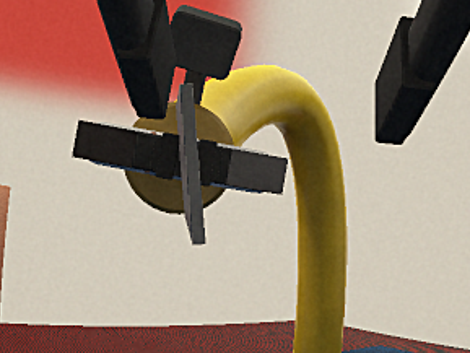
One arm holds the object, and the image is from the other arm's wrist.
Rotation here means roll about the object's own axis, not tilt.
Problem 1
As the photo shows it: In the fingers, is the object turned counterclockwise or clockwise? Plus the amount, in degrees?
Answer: Counterclockwise, 14.9°
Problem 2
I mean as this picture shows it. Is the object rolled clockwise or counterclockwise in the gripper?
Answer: Counterclockwise
